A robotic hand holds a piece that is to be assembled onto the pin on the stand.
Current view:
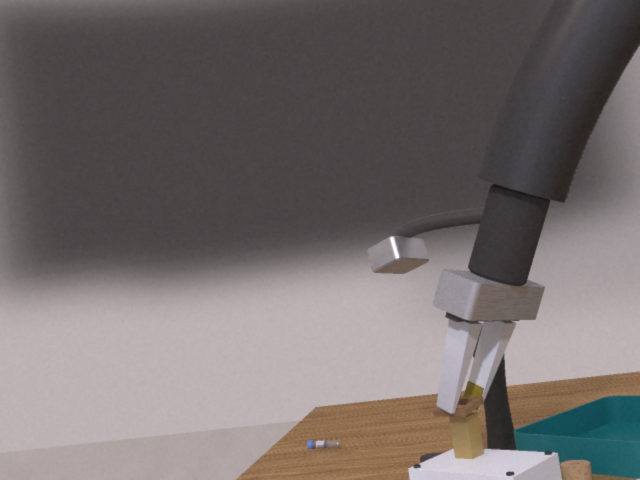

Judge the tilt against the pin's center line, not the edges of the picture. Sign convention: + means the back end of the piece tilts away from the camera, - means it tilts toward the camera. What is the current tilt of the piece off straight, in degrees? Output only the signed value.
-8
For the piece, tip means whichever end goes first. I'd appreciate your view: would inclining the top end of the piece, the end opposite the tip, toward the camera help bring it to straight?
No
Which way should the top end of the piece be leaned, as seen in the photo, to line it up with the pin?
Right
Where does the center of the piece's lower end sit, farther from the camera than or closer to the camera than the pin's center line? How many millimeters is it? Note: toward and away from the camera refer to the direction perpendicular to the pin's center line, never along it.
Can't tell exactly from this view: somewhere between 13 mm closer and 6 mm farther. A closer look or another angle would help.
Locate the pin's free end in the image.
[463, 414]
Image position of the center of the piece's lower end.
[459, 409]
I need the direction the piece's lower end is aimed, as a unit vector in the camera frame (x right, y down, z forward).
[0.26, 0.96, 0.06]
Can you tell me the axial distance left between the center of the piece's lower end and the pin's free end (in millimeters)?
5 mm
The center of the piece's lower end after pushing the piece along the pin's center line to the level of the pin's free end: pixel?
[460, 415]
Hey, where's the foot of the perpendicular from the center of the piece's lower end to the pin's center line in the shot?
[462, 408]
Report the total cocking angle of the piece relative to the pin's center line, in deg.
10°
